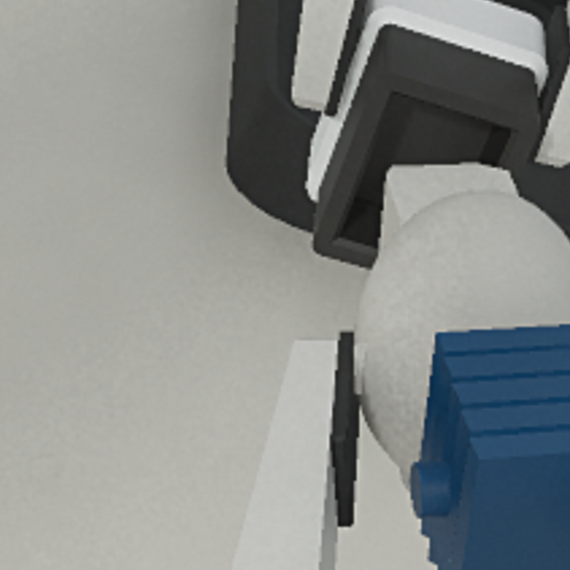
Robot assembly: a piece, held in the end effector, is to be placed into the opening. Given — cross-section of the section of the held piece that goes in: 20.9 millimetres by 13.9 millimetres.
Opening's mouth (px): (423, 188)
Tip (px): (428, 218)
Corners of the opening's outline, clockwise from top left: (394, 96), (512, 134), (450, 273), (338, 240)
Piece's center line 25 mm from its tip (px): (475, 359)
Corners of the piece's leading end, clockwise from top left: (391, 166), (477, 163), (463, 267), (381, 271)
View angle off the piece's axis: 38.8°
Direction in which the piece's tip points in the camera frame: [-0.21, -0.64, 0.73]

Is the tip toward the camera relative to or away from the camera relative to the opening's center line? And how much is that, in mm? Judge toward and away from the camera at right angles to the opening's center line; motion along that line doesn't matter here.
Toward, 3.0 mm

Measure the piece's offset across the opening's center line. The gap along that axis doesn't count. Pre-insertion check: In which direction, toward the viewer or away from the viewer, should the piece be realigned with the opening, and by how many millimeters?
Away from the viewer, 3.0 mm

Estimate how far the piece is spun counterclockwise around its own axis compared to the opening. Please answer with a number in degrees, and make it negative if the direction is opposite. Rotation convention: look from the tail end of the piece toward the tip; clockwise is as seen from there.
14.3

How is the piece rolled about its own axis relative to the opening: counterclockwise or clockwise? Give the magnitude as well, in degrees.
Counterclockwise, 14.3°

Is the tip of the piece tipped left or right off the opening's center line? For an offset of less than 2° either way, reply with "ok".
Left

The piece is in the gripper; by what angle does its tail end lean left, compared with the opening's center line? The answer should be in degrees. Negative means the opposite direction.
-12.0

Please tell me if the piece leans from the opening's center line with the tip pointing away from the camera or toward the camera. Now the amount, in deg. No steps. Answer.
Toward, 3.0°

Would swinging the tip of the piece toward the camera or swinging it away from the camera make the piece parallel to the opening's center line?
Away

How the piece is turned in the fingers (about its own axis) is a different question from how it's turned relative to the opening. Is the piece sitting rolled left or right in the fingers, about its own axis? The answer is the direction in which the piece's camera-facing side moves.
Right
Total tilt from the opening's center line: 12.3°
